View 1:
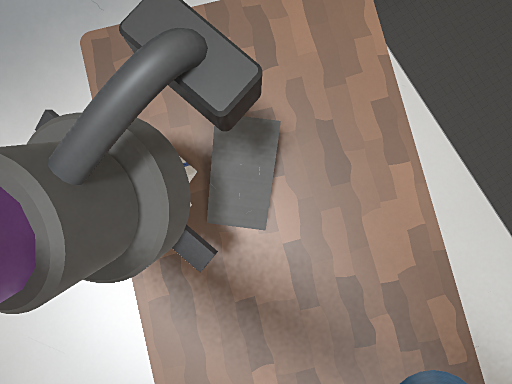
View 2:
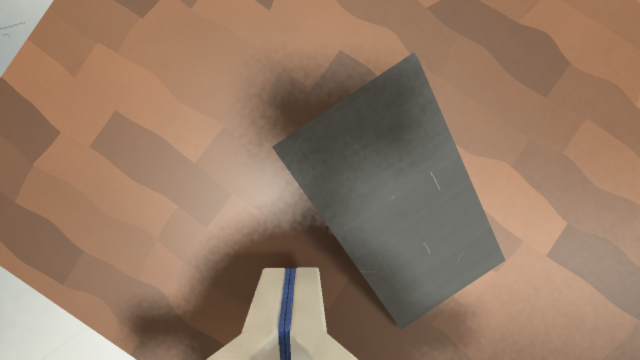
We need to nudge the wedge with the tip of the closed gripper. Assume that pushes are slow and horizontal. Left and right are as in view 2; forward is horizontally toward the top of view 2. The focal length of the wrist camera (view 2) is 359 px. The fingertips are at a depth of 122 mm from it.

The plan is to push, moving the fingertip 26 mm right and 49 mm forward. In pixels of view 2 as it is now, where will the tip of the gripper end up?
(367, 138)

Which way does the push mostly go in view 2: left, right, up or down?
up

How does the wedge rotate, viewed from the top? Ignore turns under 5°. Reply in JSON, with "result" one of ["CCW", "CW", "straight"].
{"result": "CW"}
